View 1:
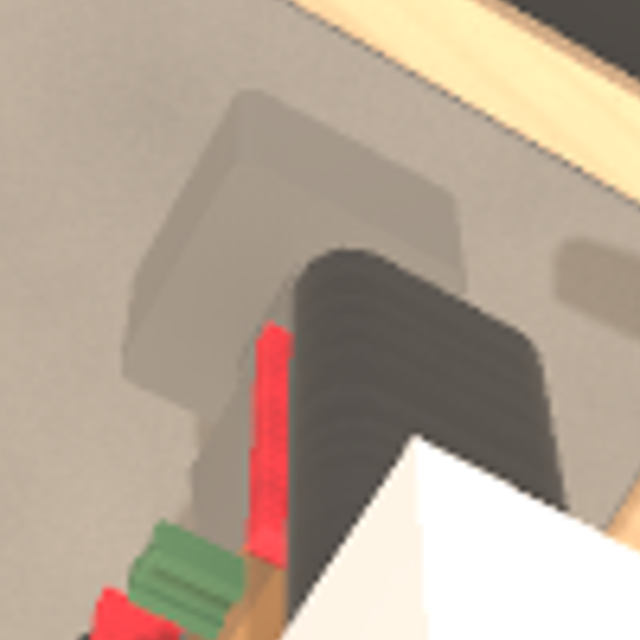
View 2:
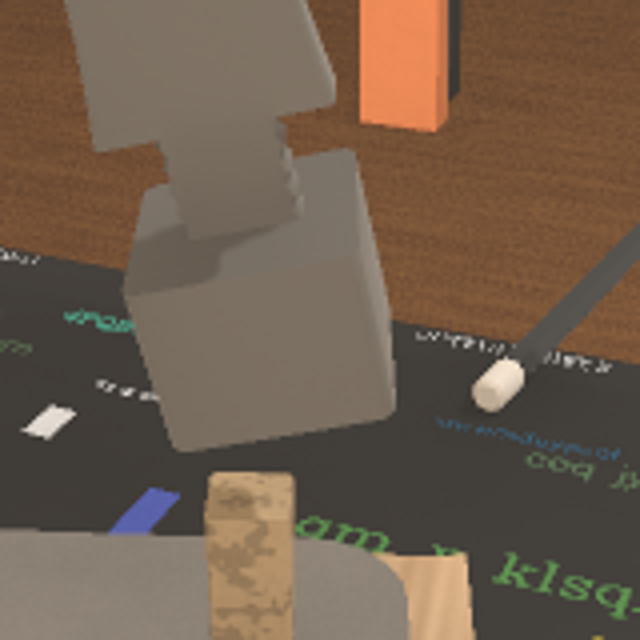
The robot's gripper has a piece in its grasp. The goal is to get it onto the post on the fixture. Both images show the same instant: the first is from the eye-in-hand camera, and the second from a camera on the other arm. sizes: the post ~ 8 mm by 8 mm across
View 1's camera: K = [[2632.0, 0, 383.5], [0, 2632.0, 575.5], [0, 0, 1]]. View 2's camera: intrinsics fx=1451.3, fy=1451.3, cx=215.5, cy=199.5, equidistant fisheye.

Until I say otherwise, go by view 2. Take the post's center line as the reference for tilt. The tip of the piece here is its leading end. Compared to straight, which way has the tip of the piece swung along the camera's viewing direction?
Away from the camera
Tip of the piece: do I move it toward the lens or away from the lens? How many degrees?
Toward the lens, 4°
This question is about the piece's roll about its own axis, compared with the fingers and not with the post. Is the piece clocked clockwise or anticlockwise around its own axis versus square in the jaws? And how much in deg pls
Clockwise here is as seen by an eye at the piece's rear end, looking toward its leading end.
1° anticlockwise
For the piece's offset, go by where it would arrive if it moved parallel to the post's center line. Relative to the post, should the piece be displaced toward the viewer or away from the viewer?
Away from the viewer
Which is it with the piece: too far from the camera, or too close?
Too close to the camera, 1.8 mm.
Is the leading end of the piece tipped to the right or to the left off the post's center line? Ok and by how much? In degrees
12° right
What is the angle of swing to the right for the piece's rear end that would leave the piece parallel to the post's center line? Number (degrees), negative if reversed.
12
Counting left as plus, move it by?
3.7 mm
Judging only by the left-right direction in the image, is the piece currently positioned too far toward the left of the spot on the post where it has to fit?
No
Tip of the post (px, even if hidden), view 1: (252, 242)
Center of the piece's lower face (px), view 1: (294, 242)
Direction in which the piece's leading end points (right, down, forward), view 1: [-0.02, -0.49, 0.87]
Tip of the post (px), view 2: (249, 496)
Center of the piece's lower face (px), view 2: (286, 373)
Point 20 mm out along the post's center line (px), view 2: (243, 311)
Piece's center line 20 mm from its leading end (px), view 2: (233, 178)
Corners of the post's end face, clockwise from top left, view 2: (211, 472), (293, 473), (289, 521), (203, 519)
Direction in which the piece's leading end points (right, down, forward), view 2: [0.24, 0.87, 0.44]
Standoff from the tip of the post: 14.5 mm
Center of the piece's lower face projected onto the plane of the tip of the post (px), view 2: (288, 505)
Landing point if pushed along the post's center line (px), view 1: (290, 212)
